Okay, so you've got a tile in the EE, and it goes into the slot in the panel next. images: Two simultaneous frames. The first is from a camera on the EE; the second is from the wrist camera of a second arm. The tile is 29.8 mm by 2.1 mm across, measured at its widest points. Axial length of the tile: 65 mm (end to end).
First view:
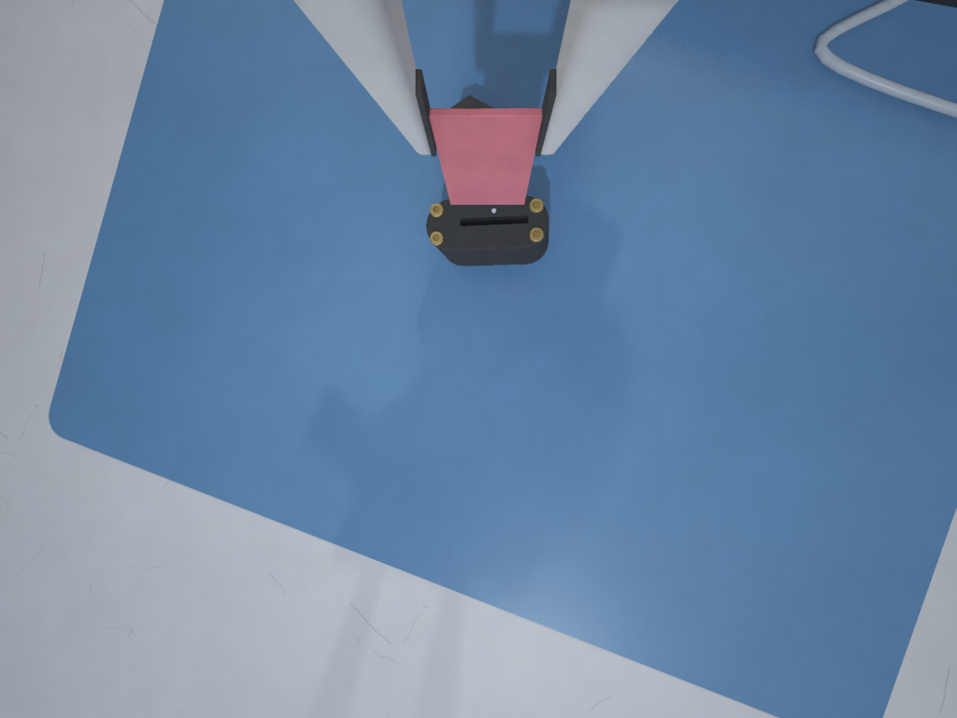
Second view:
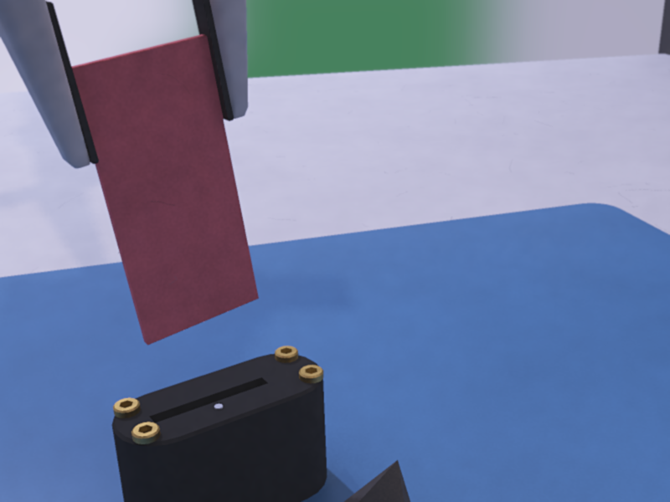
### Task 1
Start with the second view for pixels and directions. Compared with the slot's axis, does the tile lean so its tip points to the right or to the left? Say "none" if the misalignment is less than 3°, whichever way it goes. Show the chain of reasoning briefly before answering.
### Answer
Tip at (203,319)
50 mm back along its center line: (156,121)
If it were straight, that would be at (182,115)
The difference has a component of 26.7 px to the left
At about 4.7 px/mm, that's 26.7 / 4.7 = 5.7 mm
Its tail end leans asin(5.7 / 50) = 7° that way, so its tip points to the right
Answer: Right
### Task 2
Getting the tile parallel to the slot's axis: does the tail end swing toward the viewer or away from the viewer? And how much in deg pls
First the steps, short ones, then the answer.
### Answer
Tip at (203,319)
50 mm back along its center line: (156,121)
If it were straight, that would be at (182,115)
The difference has a component of 2.4 px toward the viewer
At about 1.0 px/mm, that's 2.4 / 1.0 = 2.4 mm
Its tail end leans asin(2.4 / 50) = 3° that way, so its tip points away from the viewer
Answer: 3° away
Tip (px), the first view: (487,202)
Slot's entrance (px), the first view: (494,220)
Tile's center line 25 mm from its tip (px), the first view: (486,176)
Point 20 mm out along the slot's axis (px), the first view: (488,205)
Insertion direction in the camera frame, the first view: [0.13, 0.01, 0.99]
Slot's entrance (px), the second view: (210,399)
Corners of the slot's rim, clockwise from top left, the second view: (149,416), (261,377), (268,383), (154,423)
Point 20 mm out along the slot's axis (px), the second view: (203,329)
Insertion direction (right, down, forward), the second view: [0.03, 0.92, 0.38]
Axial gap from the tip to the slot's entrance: 22.6 mm
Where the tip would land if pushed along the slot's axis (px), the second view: (211,399)
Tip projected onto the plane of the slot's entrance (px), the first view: (493,220)
